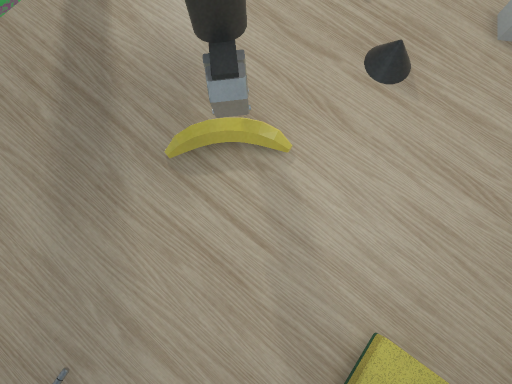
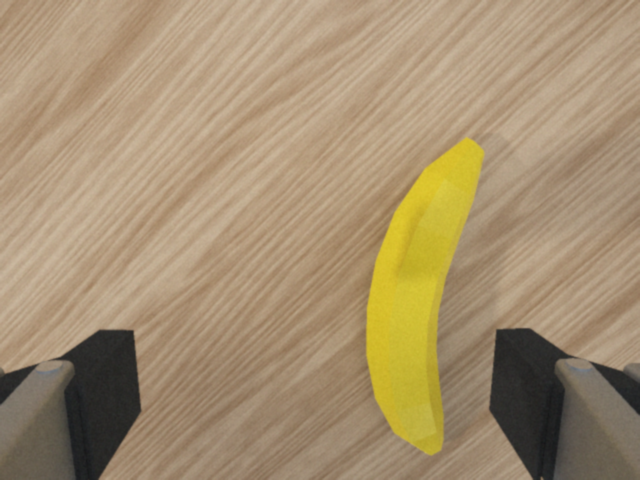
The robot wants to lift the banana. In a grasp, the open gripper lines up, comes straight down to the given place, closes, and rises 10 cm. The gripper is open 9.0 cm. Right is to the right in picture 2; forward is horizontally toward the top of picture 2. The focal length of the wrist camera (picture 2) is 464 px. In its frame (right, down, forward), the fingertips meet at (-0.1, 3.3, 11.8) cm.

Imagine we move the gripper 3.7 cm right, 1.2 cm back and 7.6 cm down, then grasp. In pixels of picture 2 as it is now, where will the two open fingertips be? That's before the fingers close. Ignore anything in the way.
(296, 306) and (509, 305)

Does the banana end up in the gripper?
Yes.

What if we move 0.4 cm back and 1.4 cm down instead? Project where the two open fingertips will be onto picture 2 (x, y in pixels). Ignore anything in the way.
(157, 359) and (473, 358)

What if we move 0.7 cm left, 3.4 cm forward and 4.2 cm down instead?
(157, 210) and (432, 210)
